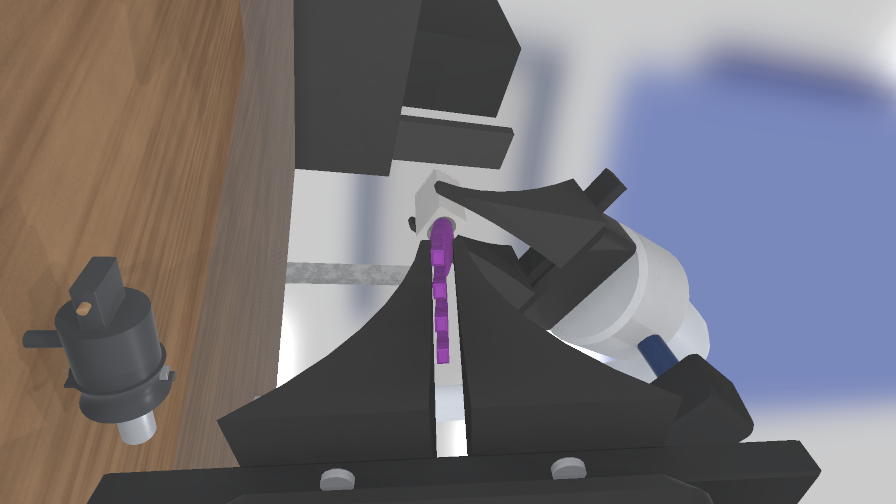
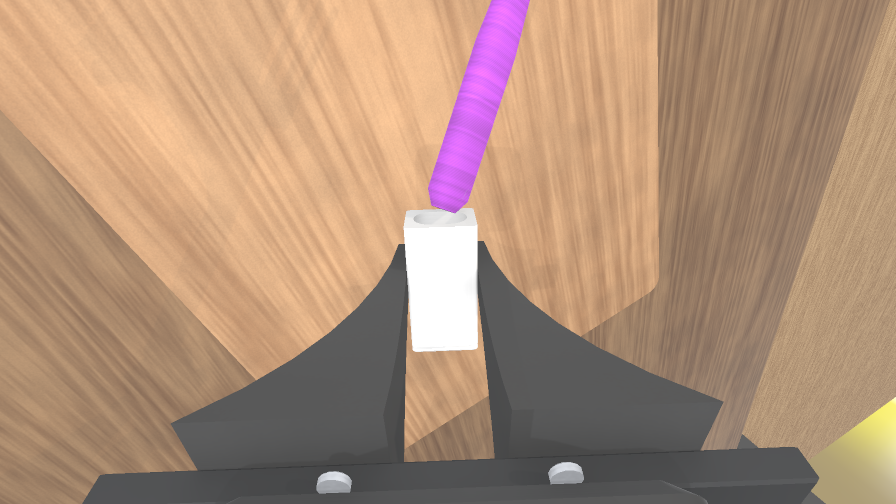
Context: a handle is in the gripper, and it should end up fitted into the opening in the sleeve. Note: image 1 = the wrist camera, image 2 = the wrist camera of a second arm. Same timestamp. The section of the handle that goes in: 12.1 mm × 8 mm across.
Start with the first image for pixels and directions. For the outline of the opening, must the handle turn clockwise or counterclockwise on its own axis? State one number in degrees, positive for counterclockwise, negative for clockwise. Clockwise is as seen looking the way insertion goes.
-37.1
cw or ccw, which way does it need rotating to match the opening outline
cw
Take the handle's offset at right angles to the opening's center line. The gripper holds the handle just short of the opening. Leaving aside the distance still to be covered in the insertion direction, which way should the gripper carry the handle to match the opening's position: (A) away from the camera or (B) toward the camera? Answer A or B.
A
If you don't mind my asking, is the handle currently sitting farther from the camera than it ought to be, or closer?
closer
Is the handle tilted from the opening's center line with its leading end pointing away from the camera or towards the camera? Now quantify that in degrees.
away, 27.9°
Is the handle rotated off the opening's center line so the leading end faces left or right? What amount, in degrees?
right, 0.9°
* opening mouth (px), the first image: [441, 230]
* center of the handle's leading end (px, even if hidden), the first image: [442, 231]
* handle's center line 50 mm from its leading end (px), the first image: [442, 246]
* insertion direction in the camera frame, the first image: [-0.06, -0.59, 0.80]
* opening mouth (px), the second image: [440, 217]
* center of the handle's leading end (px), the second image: [443, 209]
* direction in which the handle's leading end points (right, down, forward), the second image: [-0.31, 0.95, 0.07]
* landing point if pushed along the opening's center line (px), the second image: [443, 217]
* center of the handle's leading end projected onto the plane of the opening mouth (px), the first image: [442, 228]
